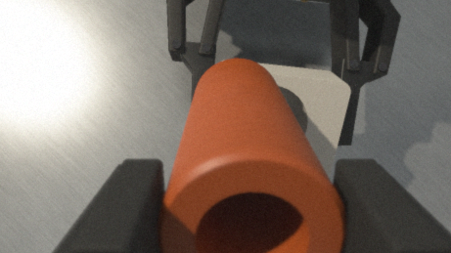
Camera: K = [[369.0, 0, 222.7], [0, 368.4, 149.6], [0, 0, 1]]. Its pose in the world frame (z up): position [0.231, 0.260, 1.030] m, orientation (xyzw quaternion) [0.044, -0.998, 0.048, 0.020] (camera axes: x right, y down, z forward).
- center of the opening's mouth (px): [267, 124]
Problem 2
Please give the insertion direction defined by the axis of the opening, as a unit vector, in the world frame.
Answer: [0.00, -0.49, -0.87]
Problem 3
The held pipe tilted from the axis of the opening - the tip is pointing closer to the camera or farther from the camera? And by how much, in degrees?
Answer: 0 degrees
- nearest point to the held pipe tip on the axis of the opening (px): [269, 130]
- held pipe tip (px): [236, 101]
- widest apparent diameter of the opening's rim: 80 px
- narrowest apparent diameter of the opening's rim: 74 px
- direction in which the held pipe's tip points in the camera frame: [0.00, -0.40, 0.92]
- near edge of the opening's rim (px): [259, 86]
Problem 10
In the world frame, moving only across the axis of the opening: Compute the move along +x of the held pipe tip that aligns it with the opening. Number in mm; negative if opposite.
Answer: -16.7
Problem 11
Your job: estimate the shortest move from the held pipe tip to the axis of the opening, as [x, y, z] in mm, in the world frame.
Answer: [-16.7, 10.8, -6.0]
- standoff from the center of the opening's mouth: 8.8 mm
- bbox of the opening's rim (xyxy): [228, 85, 307, 160]
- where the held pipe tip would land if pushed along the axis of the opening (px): [236, 96]
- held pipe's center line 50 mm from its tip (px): [241, 144]
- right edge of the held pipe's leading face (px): [278, 91]
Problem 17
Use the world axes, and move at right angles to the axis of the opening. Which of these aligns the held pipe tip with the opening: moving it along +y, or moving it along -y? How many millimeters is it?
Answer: +y, 10.8 mm
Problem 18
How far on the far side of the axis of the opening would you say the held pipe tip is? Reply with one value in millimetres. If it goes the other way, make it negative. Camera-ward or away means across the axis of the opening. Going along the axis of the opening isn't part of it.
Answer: -17.3
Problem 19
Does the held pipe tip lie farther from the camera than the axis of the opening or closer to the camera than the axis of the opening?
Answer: closer
